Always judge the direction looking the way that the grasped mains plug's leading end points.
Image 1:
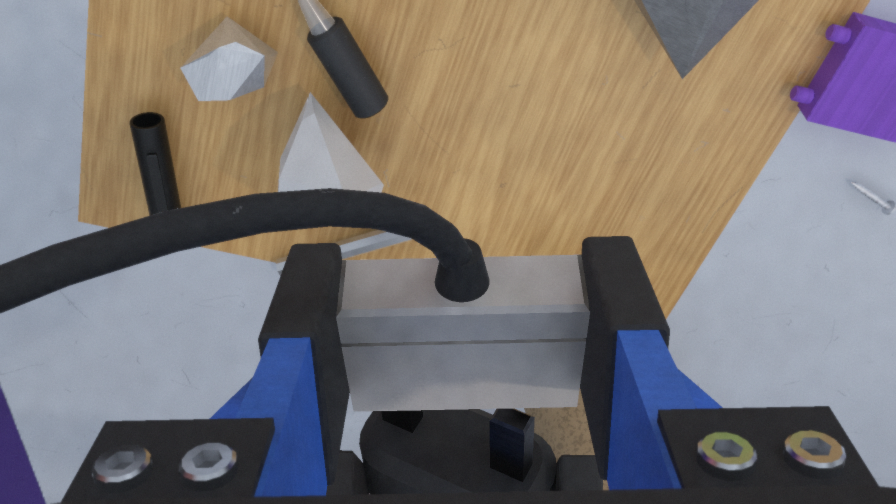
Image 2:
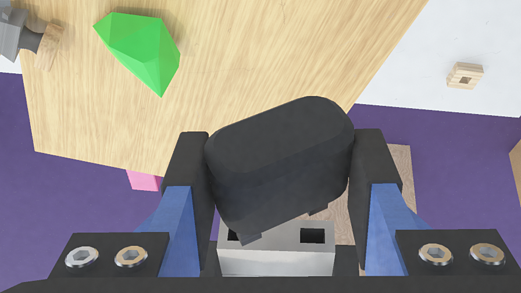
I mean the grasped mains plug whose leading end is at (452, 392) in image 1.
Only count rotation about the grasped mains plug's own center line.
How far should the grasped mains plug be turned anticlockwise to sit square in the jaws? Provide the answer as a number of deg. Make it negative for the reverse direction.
-26
